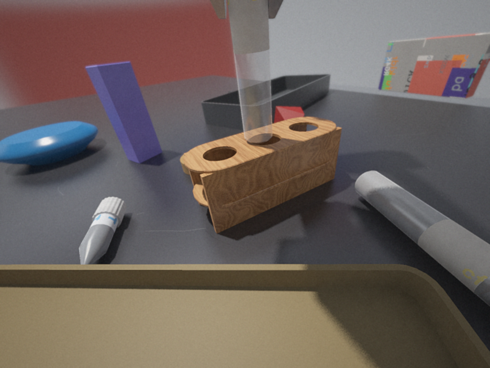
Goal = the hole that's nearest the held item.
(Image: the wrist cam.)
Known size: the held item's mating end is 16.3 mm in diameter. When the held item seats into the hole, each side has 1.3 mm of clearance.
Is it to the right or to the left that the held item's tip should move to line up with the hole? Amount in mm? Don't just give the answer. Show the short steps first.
Tip at (258, 137), hole at (265, 138)
Gap along the axis ≈ 1.8 mm
Pushed straight in, it lands at (258, 140)
Its miss has a component of 6.6 px to the left
Scale that way ≈ 1.69 px/mm
Offset = 6.6 / 1.69 = 3.9 mm
So: 3.9 mm right

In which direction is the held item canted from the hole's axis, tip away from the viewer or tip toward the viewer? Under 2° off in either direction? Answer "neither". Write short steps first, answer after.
If it were straight, the held item would be seen about 69° from end-on
It's seen about 63° from end-on
Its back end leans 69 - 63 = 6° toward the viewer, so its tip points away from the viewer
So: Away

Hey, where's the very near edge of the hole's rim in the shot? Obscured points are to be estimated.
(265, 145)

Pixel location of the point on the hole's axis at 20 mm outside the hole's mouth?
(263, 103)

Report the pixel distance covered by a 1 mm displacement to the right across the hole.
1.7

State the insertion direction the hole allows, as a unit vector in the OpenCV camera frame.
[0.10, 0.83, 0.54]

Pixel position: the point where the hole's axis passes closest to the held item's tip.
(265, 135)
